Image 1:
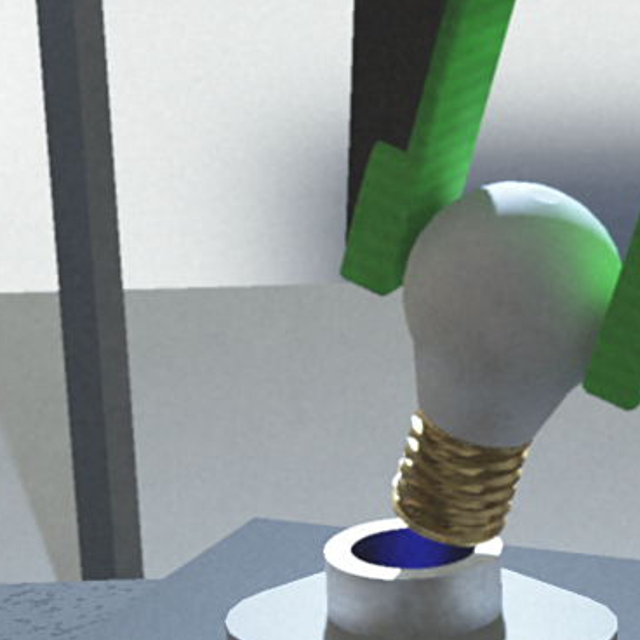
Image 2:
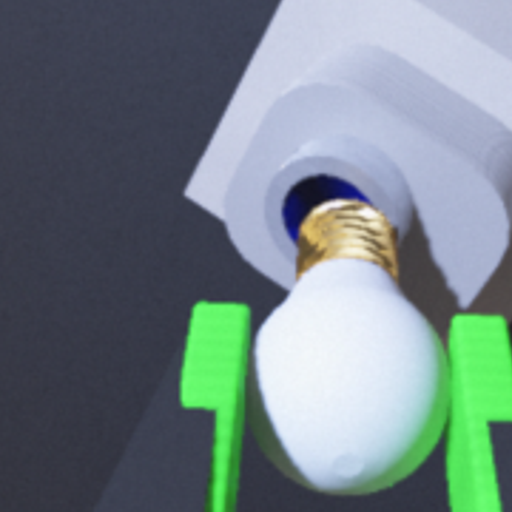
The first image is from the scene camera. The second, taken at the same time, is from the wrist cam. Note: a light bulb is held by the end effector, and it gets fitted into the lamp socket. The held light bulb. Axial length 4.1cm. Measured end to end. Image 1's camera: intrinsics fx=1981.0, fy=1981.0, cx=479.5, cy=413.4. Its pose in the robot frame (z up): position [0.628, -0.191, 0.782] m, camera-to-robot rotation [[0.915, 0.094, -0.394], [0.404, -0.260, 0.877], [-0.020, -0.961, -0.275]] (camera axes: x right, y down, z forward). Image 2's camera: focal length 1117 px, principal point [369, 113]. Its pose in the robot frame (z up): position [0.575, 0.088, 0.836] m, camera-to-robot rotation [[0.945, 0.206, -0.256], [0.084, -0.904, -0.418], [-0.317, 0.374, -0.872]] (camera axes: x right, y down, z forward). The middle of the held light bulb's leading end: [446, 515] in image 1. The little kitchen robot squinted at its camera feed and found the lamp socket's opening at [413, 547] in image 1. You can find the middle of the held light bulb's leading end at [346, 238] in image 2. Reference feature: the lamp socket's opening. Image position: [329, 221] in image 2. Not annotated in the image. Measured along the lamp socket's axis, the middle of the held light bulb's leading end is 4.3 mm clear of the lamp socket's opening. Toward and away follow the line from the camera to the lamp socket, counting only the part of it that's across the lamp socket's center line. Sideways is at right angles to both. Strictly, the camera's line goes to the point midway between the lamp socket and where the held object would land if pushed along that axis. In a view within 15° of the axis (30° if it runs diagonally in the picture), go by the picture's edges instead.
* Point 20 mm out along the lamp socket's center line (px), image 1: [408, 382]
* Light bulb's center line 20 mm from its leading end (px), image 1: [491, 368]
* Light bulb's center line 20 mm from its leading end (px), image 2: [347, 333]
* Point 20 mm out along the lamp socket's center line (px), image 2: [275, 291]
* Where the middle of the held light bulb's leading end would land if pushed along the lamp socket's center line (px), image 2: [356, 223]
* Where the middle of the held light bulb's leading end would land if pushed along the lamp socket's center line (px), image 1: [447, 549]

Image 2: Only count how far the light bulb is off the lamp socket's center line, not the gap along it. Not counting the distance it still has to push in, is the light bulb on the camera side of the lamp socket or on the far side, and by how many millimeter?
On the camera side, 2.4 mm.

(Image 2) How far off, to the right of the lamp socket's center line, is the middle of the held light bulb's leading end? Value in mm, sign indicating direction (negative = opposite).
+3.4

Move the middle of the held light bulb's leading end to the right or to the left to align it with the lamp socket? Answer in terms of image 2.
Left

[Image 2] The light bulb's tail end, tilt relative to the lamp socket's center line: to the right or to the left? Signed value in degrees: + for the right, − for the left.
+20

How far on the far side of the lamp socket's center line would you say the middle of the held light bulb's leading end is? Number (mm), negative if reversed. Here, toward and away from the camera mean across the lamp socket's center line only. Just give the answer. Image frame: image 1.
-1.2

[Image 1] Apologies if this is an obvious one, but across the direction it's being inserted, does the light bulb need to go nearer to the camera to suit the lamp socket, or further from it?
further
